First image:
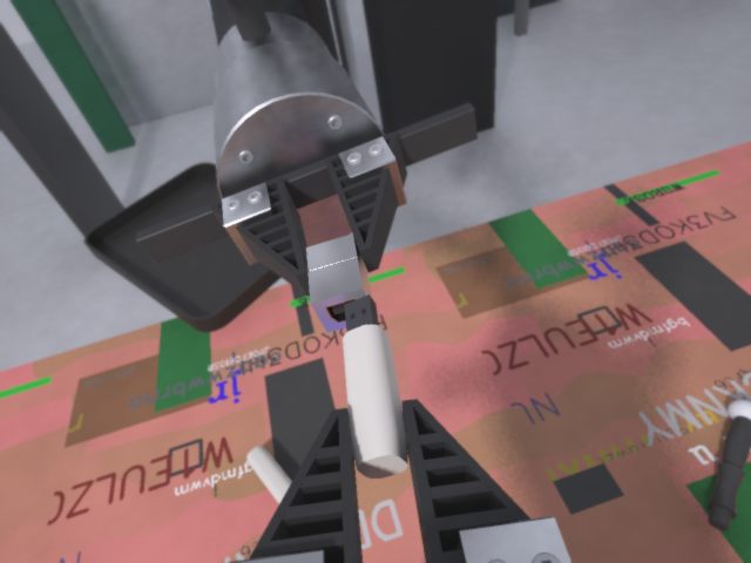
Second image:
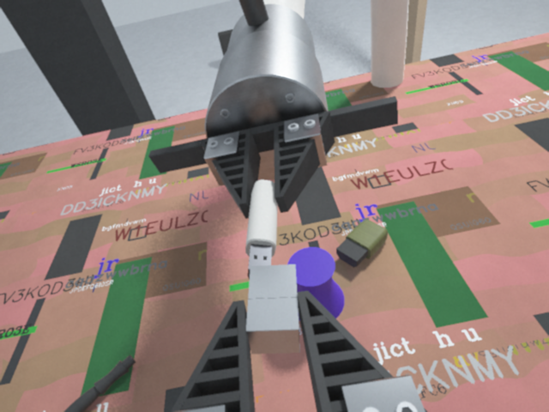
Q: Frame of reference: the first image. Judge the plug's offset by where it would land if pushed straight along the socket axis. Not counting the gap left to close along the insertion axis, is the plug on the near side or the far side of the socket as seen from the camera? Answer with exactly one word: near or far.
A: near
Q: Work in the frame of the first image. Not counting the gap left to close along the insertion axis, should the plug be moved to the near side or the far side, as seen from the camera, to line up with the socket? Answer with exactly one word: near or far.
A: far
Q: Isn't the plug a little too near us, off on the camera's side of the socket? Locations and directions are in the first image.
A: Yes
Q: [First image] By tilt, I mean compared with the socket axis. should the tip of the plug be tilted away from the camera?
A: no
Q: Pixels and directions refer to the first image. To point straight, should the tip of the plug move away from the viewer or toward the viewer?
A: toward
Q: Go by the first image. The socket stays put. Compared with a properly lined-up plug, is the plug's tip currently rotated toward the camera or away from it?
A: The tip is rotated 2° away from the camera.
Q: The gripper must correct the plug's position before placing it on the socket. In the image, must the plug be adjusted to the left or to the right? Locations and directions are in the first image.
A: To the left
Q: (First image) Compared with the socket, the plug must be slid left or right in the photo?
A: Left
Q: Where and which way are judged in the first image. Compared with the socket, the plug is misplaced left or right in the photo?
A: Right
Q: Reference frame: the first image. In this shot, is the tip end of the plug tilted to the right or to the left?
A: It's tilted to the right.
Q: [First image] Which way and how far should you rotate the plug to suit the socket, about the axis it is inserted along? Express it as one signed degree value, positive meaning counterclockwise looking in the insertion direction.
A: -11°
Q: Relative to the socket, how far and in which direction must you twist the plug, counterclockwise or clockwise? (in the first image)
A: Twist it 11° clockwise.
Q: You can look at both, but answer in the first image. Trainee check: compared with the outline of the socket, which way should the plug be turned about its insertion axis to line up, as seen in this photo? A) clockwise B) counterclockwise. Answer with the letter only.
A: A
